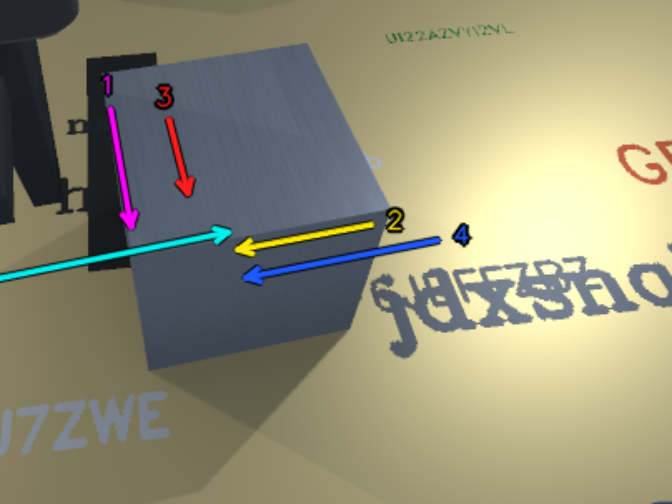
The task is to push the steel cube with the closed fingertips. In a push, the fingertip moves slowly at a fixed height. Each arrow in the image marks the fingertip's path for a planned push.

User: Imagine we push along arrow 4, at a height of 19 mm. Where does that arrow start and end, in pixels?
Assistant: From (438, 240) to (246, 277)

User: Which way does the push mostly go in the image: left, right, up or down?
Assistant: left

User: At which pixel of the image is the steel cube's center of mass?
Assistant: (228, 204)

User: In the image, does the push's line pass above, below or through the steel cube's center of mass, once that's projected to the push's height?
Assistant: Below it

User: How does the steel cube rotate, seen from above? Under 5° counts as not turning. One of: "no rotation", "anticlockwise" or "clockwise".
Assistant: clockwise
